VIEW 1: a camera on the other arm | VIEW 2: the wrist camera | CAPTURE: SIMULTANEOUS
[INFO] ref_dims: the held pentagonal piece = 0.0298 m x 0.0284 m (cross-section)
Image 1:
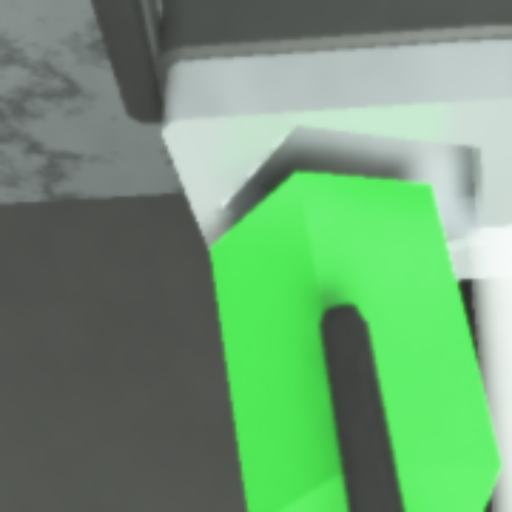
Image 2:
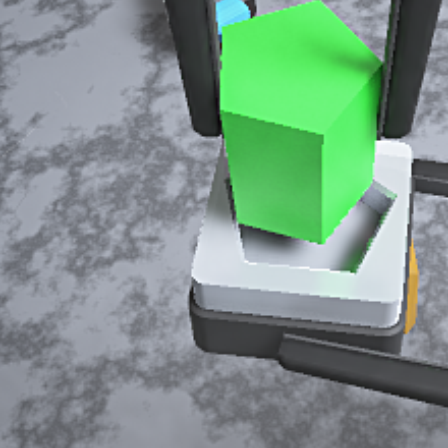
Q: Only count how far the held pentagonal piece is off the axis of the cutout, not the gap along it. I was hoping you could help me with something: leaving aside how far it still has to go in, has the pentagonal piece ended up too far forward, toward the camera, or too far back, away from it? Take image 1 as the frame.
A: back

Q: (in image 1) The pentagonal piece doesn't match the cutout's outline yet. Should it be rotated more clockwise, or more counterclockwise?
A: It should be rotated more counterclockwise.

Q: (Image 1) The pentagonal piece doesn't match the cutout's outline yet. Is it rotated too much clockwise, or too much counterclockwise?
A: It's rotated too much clockwise.

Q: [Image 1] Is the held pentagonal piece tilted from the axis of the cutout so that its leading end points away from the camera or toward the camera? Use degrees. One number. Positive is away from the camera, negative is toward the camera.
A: +1.0

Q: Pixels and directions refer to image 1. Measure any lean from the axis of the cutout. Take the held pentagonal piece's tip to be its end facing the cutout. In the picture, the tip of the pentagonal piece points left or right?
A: left
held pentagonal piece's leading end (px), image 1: (329, 234)
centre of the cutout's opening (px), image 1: (361, 205)
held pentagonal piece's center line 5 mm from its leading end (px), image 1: (335, 266)
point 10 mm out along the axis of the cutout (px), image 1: (361, 272)
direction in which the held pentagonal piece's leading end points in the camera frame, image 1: [-0.18, -0.85, 0.50]
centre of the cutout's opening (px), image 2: (307, 208)
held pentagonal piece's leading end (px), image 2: (298, 183)
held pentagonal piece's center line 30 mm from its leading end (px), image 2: (294, 95)
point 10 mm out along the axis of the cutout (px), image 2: (308, 176)
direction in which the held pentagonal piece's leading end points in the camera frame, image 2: [0.02, 0.46, 0.89]
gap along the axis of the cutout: 2.6 mm
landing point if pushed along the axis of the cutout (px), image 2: (298, 191)
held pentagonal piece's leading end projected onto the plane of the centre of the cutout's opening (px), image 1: (329, 217)
